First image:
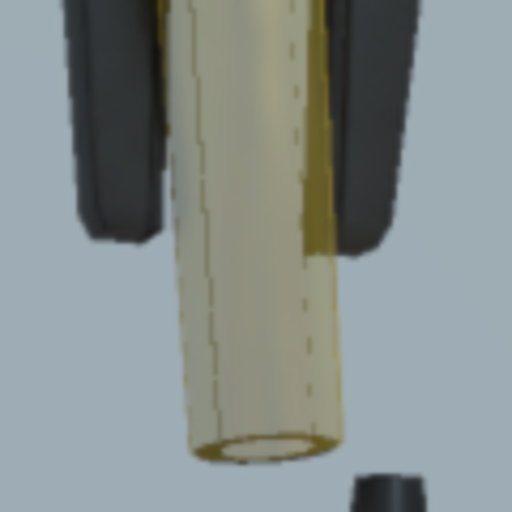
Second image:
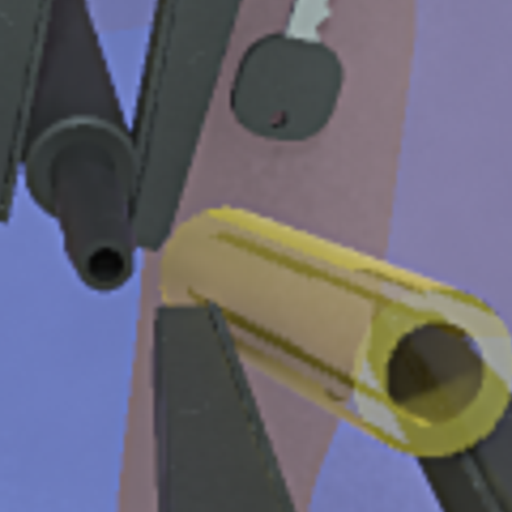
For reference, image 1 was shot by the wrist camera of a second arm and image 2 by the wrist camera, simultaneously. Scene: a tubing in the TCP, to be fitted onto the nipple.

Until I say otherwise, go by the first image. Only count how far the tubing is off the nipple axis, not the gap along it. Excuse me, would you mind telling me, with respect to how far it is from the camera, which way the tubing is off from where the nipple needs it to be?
Too near the camera
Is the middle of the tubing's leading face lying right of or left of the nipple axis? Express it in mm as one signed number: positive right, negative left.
-9.5
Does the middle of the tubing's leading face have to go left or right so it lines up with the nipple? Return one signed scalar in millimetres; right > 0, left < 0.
9.5
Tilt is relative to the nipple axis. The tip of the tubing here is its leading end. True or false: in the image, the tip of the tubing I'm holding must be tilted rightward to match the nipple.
False
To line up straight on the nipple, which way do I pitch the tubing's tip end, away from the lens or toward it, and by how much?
Toward the lens, 16°
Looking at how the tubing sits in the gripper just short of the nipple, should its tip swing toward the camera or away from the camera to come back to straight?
Its tip should swing 16° toward the camera.
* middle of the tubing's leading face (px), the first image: (266, 448)
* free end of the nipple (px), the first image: (389, 476)
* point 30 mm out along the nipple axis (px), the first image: (401, 92)
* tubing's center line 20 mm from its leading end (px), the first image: (251, 183)
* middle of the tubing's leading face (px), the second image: (221, 272)
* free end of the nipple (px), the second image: (105, 264)
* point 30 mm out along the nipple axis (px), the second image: (143, 414)
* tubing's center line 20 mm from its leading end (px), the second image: (305, 312)
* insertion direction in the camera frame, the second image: [0.02, -0.37, 0.93]
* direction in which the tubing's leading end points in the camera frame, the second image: [-0.15, -0.14, 0.98]
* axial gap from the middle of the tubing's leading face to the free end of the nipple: 1.8 mm
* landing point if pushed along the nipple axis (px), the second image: (218, 264)
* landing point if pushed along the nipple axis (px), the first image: (265, 471)
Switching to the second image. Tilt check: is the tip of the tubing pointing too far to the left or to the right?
left
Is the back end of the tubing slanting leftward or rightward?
It slants rightward.
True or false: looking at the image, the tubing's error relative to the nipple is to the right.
True
